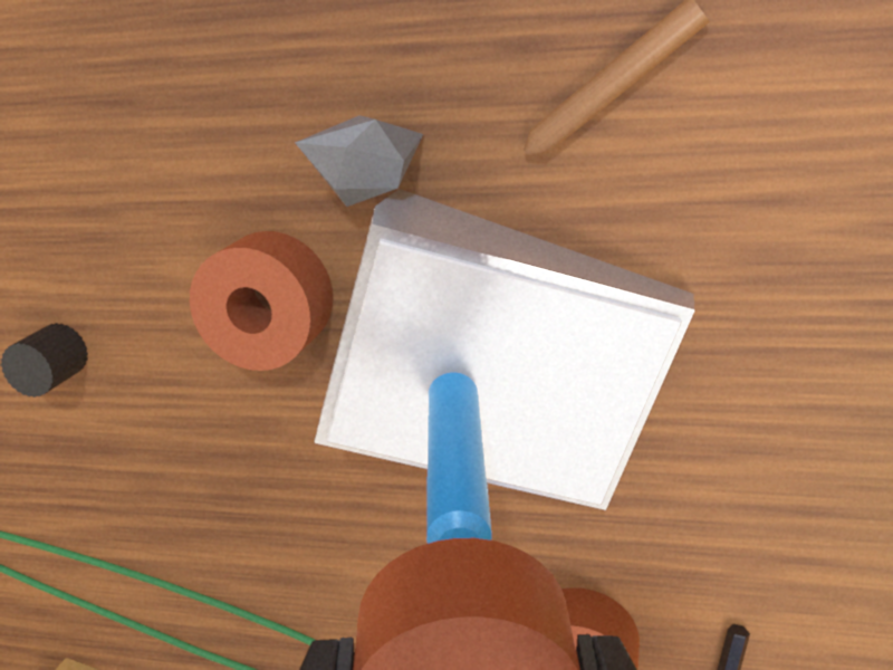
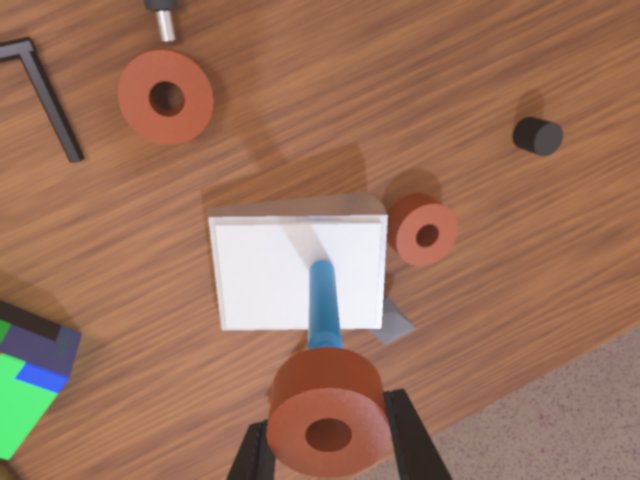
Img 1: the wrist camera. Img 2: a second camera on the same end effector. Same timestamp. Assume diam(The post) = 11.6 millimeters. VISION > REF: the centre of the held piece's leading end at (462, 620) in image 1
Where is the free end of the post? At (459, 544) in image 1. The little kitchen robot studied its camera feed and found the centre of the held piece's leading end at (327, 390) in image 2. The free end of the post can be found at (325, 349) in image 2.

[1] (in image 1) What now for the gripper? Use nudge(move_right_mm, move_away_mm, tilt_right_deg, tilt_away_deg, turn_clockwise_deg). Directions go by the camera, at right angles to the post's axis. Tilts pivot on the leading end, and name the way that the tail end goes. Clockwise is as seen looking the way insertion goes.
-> nudge(0.0, 0.4, -1, 0, 0)
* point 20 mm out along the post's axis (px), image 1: (463, 628)
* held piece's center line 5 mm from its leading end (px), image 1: (464, 644)
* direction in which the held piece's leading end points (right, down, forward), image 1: [-0.03, -0.43, 0.90]
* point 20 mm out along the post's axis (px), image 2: (327, 393)
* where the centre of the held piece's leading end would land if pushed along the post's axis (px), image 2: (325, 350)
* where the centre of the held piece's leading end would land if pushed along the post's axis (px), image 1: (459, 543)
